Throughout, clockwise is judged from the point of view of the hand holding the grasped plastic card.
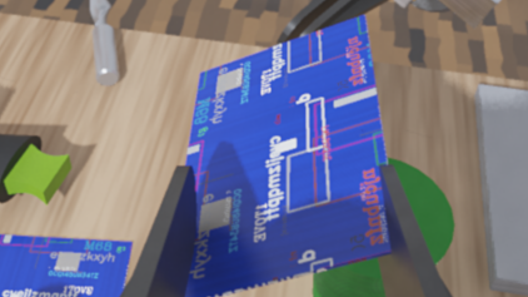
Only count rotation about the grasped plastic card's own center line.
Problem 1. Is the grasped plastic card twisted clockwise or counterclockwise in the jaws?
counterclockwise

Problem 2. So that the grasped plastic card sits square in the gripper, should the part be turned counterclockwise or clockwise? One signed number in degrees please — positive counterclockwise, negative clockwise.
-23.0
